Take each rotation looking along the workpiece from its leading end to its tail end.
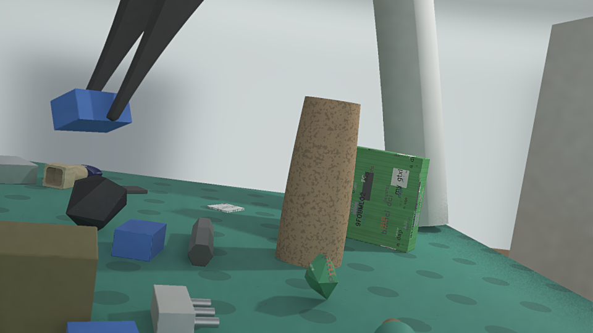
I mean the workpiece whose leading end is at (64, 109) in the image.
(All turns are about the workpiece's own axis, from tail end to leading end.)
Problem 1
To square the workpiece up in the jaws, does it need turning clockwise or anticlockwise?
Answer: clockwise
